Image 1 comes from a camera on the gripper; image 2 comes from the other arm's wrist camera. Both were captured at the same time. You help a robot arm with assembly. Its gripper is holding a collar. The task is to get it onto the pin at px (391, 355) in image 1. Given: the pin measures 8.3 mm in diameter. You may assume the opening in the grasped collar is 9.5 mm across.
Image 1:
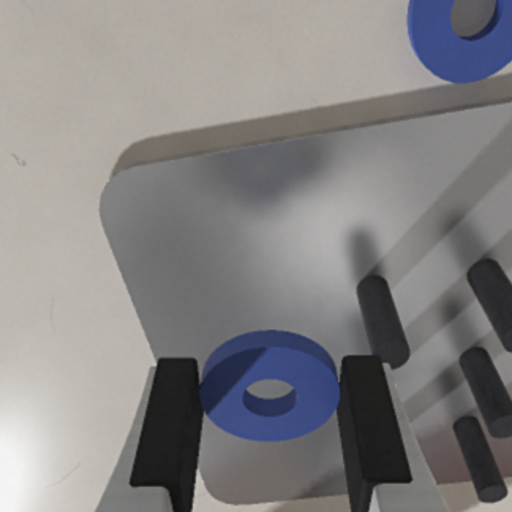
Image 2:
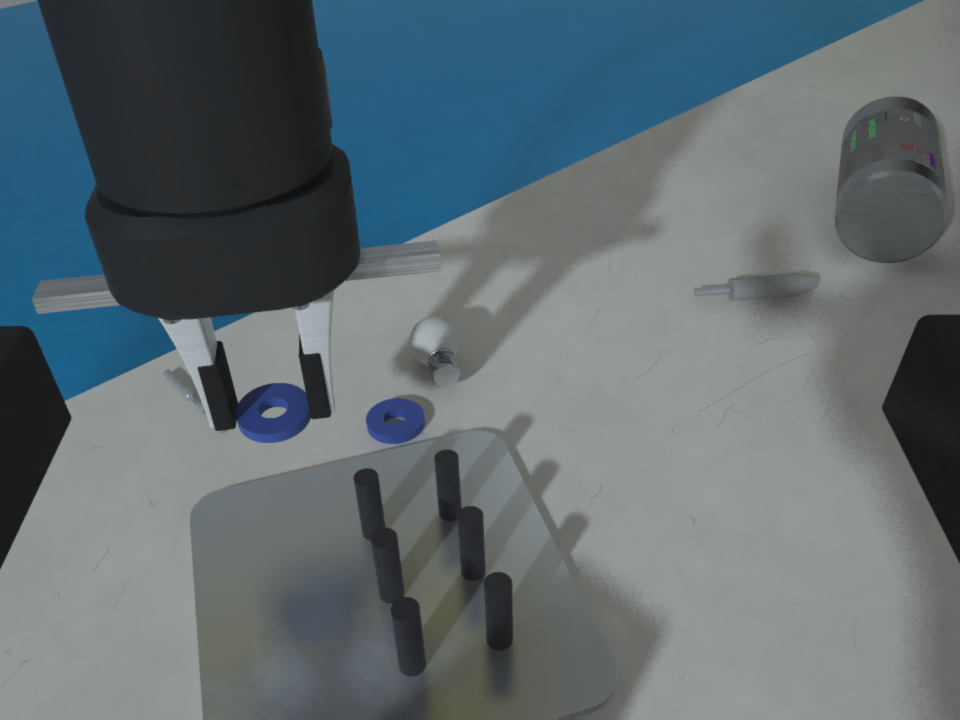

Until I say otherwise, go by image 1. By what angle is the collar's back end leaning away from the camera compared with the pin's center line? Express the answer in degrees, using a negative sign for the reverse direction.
4
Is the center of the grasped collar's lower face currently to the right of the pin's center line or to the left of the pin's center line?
Left
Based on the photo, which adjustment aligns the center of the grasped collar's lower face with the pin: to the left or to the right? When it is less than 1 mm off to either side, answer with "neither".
Right
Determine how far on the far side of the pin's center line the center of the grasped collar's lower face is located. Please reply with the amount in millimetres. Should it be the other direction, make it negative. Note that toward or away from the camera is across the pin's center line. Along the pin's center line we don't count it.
-16.6
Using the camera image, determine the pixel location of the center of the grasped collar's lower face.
[269, 380]
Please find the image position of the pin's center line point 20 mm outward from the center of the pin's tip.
[409, 421]
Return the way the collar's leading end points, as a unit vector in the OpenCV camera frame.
[-0.02, -0.72, 0.70]
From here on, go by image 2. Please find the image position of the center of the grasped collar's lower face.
[275, 417]
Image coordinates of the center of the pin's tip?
[365, 476]
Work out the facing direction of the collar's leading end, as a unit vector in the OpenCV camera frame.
[0.01, 0.75, 0.66]
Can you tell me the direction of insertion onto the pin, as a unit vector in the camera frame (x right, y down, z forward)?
[0.03, 0.79, 0.61]
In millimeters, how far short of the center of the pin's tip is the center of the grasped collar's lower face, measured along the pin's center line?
20.9 mm
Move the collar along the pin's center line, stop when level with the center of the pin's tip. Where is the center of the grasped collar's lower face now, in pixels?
[285, 463]
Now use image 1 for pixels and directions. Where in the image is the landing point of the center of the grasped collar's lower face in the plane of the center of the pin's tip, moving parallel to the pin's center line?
[268, 312]
